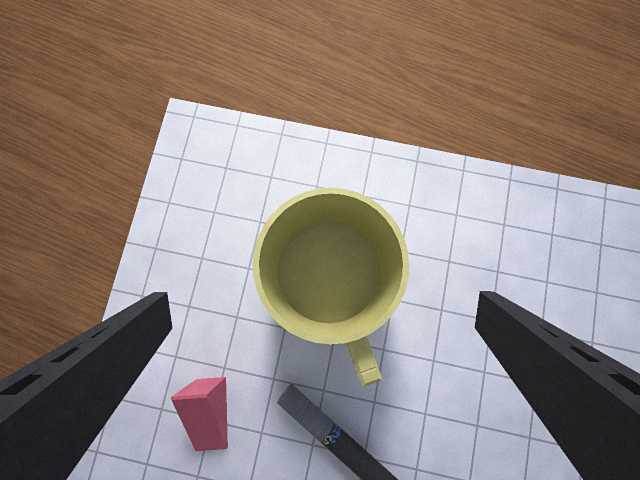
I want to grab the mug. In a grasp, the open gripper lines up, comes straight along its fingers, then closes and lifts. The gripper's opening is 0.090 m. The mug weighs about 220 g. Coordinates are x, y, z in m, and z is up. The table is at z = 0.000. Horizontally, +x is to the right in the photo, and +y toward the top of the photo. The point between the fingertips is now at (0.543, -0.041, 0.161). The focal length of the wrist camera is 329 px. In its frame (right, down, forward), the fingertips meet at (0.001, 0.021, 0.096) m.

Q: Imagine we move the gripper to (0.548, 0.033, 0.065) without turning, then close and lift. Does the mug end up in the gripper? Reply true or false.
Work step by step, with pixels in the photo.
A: Open fingertips: (256, 177) and (403, 176)
Their height above the table: 0.065 m
Way in: clear.
The fingers overlap it by 0.017 m from their tips.
They meet a corner or a slope.
That's too steep for friction to hold.
Answer: false
